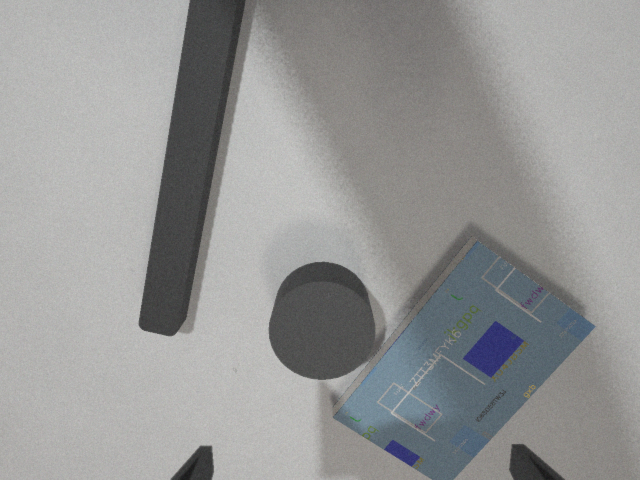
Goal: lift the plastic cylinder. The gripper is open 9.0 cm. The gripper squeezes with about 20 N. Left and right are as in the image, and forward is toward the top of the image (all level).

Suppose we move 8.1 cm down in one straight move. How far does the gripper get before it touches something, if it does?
All the way

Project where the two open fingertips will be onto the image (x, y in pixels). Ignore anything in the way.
(252, 337) and (444, 335)

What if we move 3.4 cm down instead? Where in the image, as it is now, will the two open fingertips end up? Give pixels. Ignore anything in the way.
(234, 394) and (475, 392)

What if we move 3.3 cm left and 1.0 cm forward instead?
(101, 430) and (401, 428)
